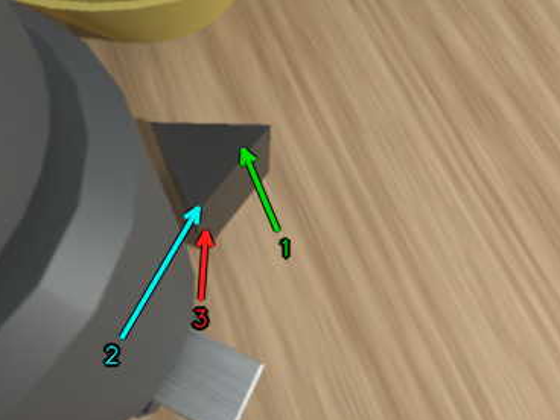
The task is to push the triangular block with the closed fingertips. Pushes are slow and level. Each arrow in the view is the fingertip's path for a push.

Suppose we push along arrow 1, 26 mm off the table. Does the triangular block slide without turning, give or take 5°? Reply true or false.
false
